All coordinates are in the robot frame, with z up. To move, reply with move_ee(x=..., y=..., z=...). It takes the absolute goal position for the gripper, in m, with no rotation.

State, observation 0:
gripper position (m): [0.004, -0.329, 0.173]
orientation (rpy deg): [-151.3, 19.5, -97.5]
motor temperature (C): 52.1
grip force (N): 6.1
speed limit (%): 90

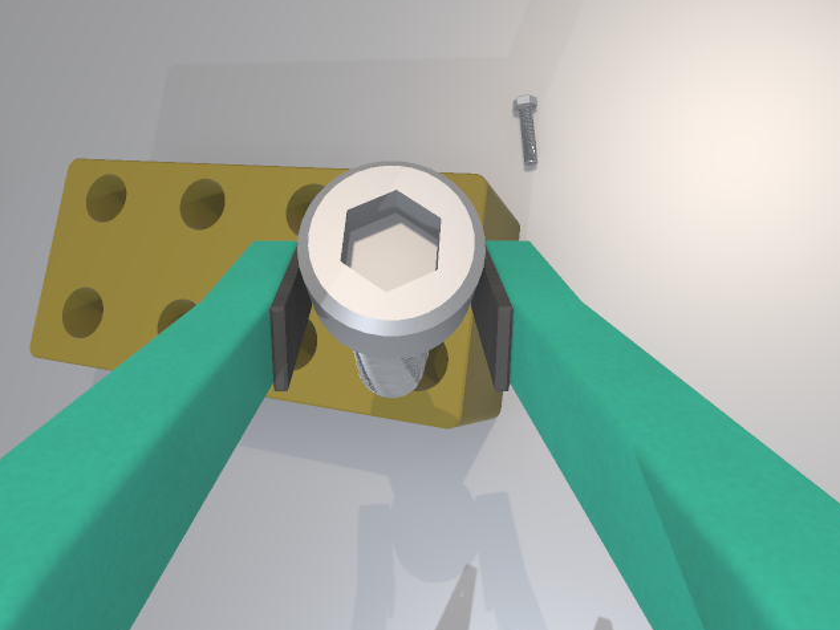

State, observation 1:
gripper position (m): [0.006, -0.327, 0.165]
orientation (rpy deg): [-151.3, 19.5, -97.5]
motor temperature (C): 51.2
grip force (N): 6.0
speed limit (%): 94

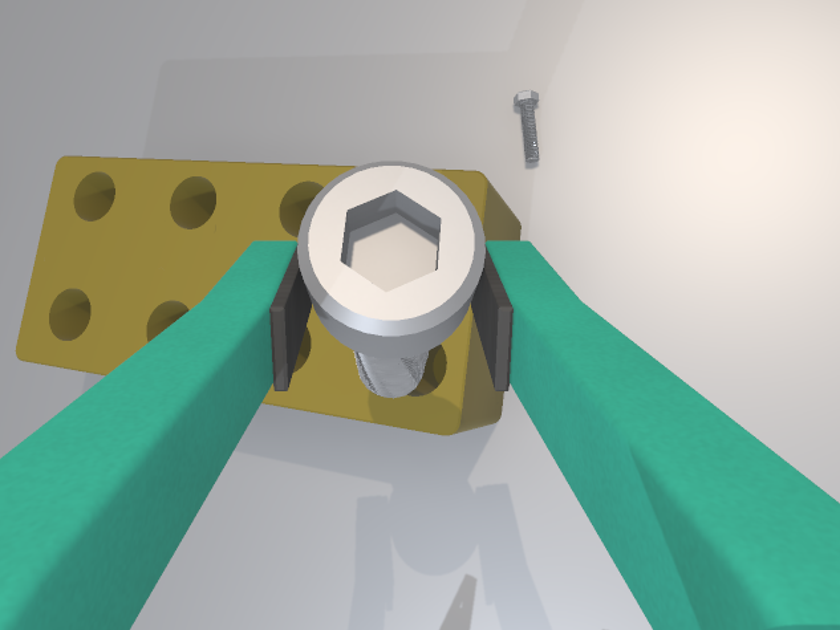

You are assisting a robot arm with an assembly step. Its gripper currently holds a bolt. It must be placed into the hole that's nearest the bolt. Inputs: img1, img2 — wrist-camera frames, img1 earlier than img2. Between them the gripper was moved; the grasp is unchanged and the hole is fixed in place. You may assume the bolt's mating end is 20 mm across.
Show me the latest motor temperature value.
51.2 C
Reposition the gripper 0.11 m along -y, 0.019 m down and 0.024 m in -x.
move_ee(x=-0.018, y=-0.437, z=0.146)
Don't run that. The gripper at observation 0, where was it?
[0.004, -0.329, 0.173]
